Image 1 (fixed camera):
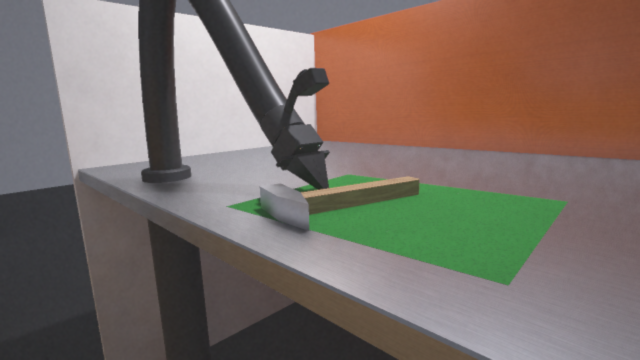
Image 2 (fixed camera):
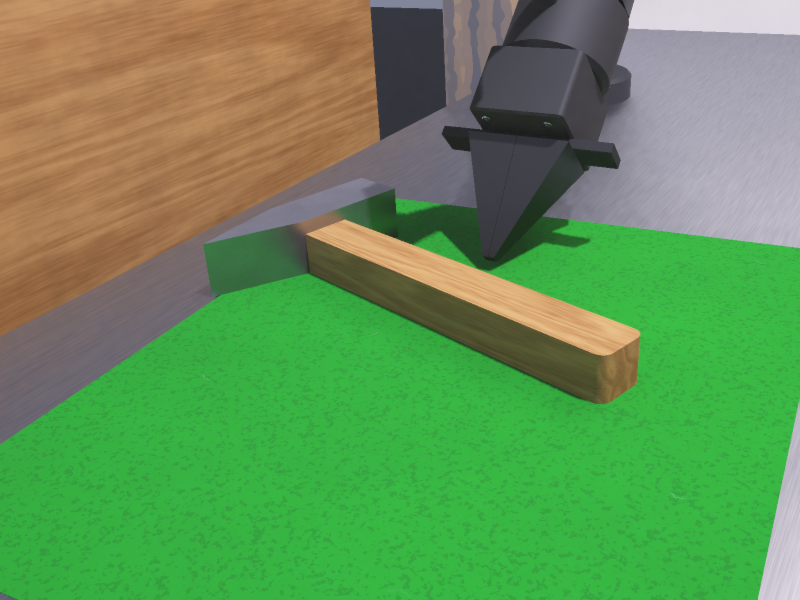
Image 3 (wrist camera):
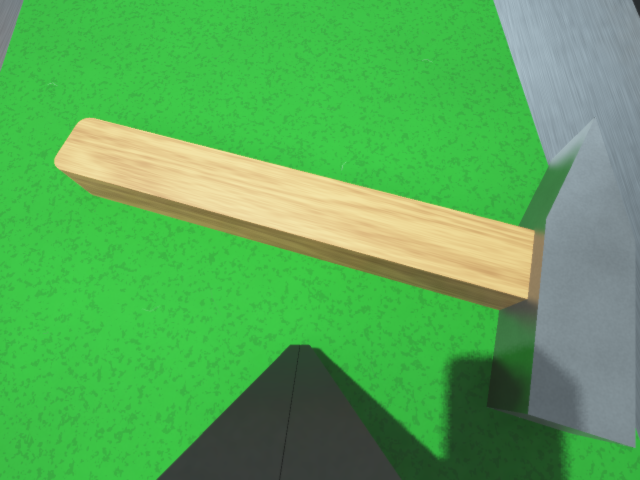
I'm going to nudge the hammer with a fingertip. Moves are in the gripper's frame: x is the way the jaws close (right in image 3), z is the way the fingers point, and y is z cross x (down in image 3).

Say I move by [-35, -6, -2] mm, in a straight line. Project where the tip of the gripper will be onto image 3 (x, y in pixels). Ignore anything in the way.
[203, 340]

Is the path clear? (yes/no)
yes

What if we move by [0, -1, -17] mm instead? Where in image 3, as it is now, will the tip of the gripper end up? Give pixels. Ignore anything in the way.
[296, 382]
